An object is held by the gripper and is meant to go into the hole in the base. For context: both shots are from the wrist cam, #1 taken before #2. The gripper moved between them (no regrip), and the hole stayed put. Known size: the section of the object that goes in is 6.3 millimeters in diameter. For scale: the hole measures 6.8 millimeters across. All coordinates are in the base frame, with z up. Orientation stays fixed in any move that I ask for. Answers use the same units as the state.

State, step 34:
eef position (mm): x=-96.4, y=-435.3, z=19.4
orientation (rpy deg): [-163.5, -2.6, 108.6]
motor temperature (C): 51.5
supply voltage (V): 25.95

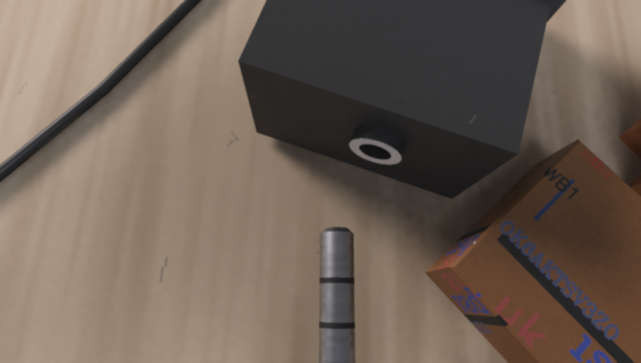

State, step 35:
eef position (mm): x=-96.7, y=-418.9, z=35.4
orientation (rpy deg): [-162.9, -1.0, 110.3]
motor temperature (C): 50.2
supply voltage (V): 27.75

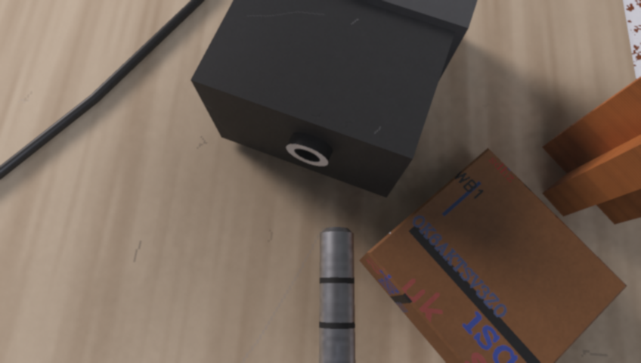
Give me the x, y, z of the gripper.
x=-96.7, y=-418.9, z=35.4
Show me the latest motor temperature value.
50.2 C
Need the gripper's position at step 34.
x=-96.4, y=-435.3, z=19.4
